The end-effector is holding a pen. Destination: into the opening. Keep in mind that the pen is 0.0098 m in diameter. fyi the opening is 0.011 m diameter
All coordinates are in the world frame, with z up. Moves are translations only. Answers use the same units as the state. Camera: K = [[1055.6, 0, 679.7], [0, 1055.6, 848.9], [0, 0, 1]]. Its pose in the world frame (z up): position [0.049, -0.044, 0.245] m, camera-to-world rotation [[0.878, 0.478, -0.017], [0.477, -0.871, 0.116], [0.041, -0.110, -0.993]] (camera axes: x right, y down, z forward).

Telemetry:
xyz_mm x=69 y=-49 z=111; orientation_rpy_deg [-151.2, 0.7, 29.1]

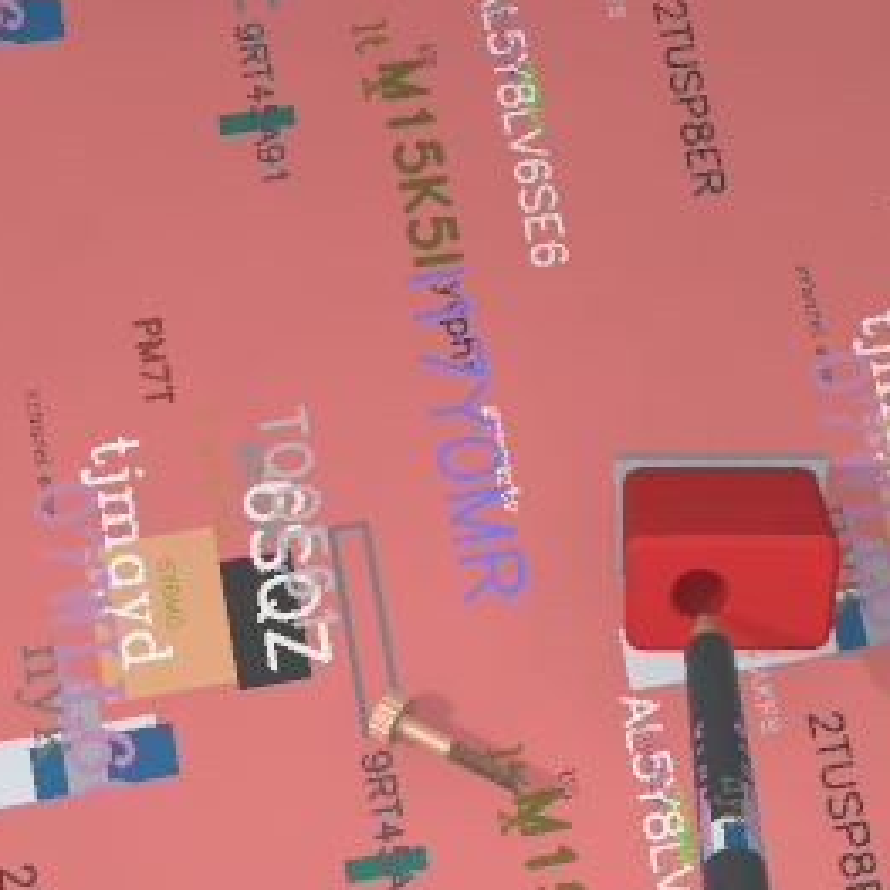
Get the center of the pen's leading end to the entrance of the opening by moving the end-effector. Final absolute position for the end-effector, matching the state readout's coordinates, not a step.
x=67 y=-47 z=111
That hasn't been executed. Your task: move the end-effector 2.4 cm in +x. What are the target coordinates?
x=93 y=-49 z=111
